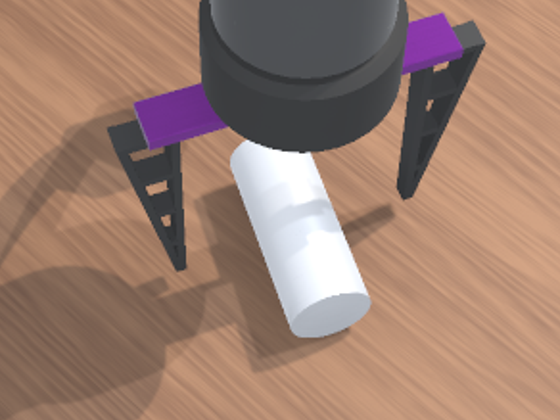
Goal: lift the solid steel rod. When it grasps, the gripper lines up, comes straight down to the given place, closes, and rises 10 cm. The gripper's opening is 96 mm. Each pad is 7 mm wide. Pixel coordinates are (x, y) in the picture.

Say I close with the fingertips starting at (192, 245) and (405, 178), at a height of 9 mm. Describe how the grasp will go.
It's held firmly, and lifts cleanly.
